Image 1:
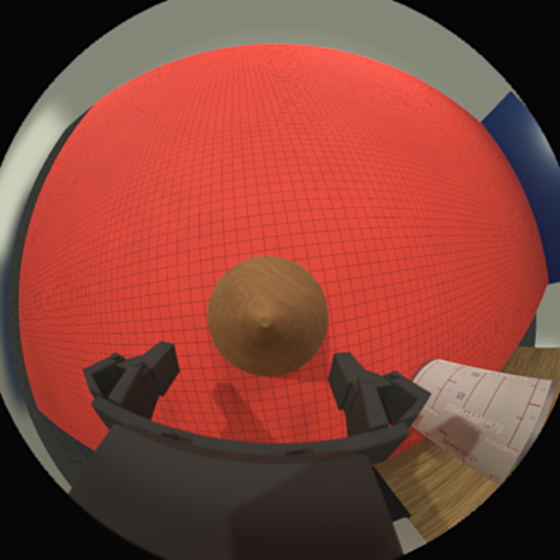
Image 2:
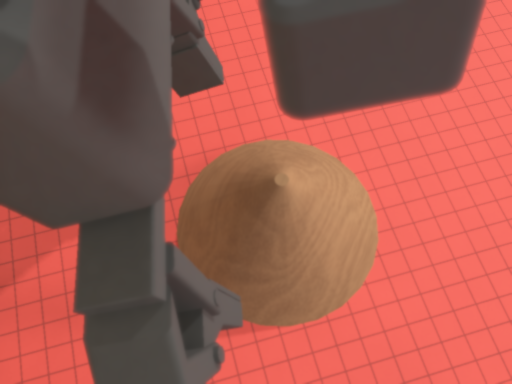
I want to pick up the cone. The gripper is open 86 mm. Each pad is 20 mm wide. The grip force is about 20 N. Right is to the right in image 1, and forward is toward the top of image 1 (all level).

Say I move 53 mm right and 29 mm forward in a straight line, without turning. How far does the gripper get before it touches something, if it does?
About 42 mm
